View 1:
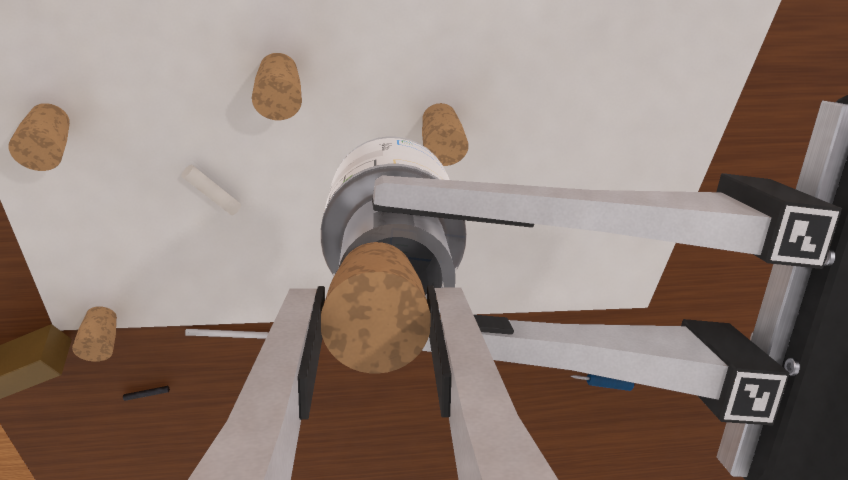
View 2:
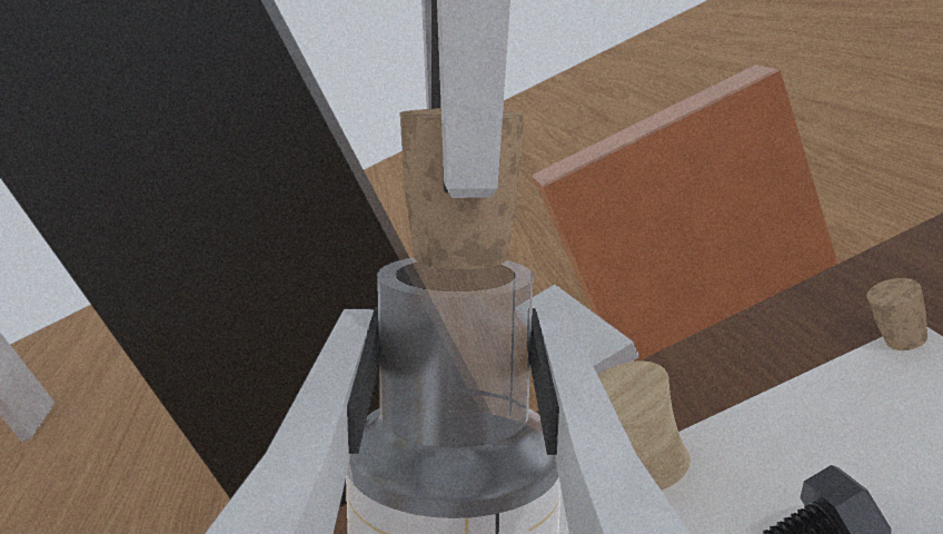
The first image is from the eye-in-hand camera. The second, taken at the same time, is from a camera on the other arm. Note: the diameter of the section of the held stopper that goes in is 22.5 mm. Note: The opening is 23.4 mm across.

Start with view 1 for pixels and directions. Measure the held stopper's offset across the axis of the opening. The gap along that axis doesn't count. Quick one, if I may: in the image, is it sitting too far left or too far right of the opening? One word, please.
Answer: left
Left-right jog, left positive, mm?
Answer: -5.1 mm
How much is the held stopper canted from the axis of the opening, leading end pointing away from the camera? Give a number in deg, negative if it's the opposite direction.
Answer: 0
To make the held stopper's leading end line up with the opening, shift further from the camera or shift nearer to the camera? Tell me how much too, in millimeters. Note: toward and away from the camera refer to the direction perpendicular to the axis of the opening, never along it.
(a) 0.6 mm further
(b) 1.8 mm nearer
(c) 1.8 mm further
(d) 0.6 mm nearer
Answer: c
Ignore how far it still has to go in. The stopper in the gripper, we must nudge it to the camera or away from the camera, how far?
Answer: Away from the camera, 1.8 mm.
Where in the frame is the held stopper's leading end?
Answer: (376, 277)
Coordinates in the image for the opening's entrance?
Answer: (396, 280)
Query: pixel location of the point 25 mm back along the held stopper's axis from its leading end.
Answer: (375, 317)
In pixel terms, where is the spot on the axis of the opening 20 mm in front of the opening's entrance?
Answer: (398, 311)
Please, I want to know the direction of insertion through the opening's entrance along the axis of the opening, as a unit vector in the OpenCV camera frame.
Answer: [-0.06, -0.30, 0.95]
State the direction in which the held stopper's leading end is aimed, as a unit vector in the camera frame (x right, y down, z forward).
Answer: [-0.06, -0.30, 0.95]
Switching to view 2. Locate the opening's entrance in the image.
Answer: (455, 273)
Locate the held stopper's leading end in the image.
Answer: (460, 256)
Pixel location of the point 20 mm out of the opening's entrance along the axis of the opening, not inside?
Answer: (456, 171)
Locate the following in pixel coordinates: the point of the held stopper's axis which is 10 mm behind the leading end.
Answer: (461, 207)
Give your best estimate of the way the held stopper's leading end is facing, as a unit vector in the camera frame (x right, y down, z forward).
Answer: [-0.01, 0.96, 0.27]
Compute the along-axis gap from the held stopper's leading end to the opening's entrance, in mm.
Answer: 2.0 mm
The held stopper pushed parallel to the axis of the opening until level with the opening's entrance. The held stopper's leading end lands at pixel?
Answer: (460, 266)
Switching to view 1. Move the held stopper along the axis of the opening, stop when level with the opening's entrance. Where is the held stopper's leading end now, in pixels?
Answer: (376, 274)
